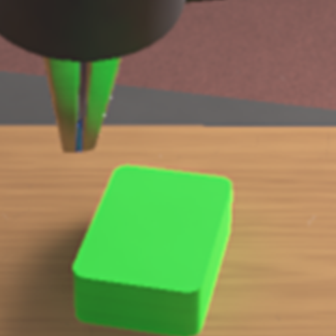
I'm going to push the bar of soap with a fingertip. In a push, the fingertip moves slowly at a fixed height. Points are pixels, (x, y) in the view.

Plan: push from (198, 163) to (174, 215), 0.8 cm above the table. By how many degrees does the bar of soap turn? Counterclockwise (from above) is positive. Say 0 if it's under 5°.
0
